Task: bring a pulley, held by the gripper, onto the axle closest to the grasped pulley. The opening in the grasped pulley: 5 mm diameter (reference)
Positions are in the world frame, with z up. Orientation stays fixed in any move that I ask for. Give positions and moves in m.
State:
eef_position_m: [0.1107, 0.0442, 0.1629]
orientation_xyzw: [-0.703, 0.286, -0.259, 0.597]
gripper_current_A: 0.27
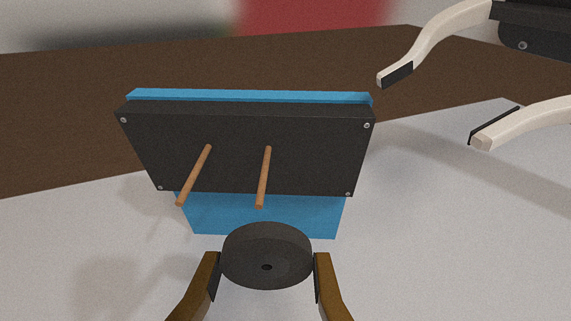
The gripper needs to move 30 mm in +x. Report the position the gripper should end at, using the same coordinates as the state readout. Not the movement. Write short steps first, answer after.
Now at [0.1107, 0.0442, 0.1629]
Move by [0.0300, 0.0000, 0.0000]
x: 0.1107 + 0.0300 = 0.1407
y: 0.0442 + 0.0000 = 0.0442
z: 0.1629 + 0.0000 = 0.1629
Final answer: [0.1407, 0.0442, 0.1629]
